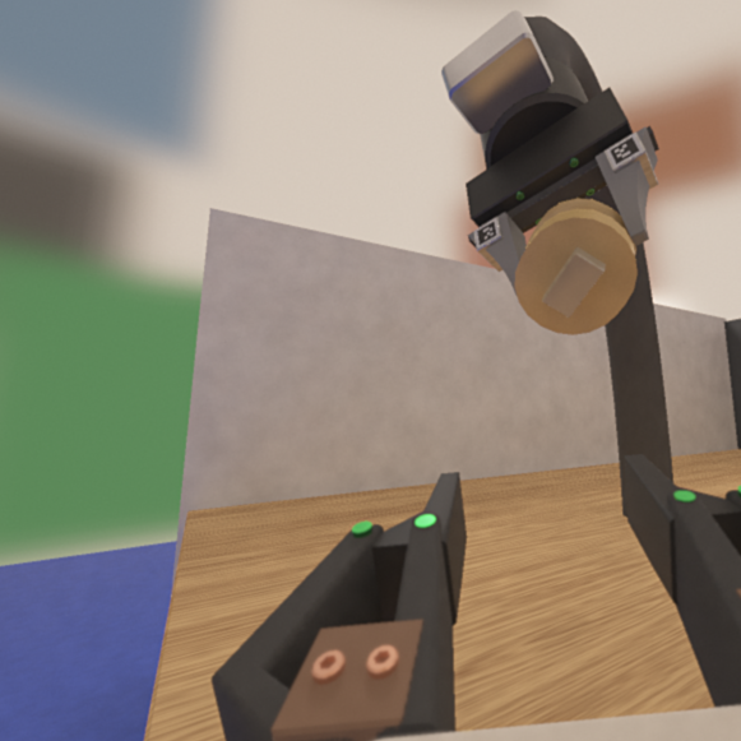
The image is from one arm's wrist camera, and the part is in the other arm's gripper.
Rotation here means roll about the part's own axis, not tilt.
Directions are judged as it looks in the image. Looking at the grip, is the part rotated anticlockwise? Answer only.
Yes

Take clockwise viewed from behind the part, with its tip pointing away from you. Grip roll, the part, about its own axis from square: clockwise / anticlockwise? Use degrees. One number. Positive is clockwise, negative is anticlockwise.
29

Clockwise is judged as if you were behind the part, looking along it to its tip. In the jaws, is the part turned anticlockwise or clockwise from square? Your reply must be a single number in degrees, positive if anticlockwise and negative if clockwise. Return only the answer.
-29

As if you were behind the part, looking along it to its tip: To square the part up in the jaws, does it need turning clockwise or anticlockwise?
Anticlockwise
